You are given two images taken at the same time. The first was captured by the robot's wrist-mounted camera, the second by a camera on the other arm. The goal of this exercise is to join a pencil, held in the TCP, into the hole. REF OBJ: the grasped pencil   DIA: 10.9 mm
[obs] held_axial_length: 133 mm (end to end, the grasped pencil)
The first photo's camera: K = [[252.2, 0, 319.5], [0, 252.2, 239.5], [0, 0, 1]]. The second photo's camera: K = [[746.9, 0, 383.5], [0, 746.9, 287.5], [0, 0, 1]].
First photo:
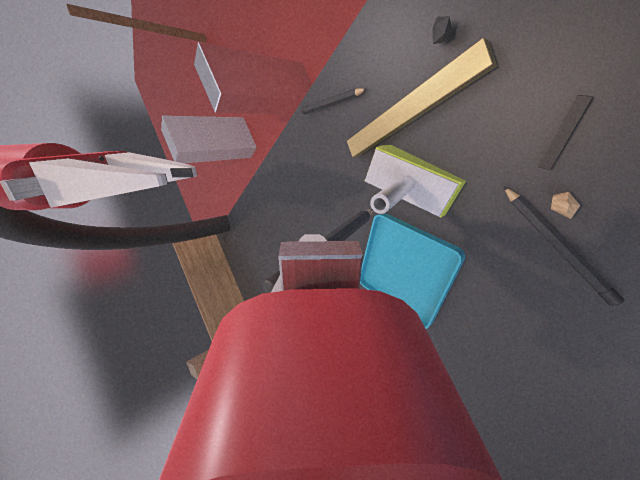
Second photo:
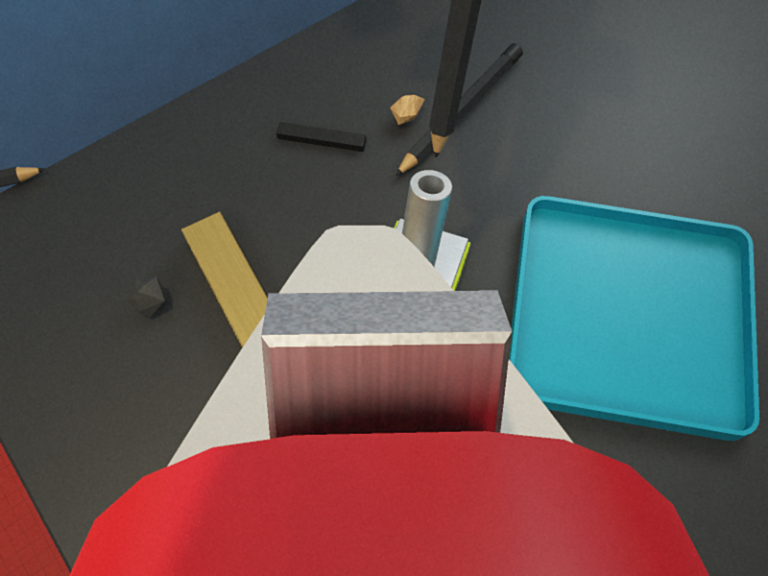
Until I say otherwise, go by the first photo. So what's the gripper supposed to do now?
It's lined up and straight, so guide it straight in.
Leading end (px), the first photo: [372, 209]
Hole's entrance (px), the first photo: [379, 204]
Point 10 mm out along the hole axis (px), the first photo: [375, 207]
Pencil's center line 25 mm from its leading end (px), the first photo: [360, 219]
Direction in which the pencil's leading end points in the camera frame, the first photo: [0.57, -0.41, 0.72]
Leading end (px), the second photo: [435, 156]
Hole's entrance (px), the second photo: [431, 184]
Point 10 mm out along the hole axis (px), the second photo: [434, 168]
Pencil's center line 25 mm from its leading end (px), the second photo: [444, 111]
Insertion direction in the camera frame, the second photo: [-0.09, 0.61, 0.79]
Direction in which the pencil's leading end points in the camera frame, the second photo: [-0.09, 0.61, 0.79]
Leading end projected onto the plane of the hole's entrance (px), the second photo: [430, 184]
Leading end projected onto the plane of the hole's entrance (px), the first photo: [379, 204]
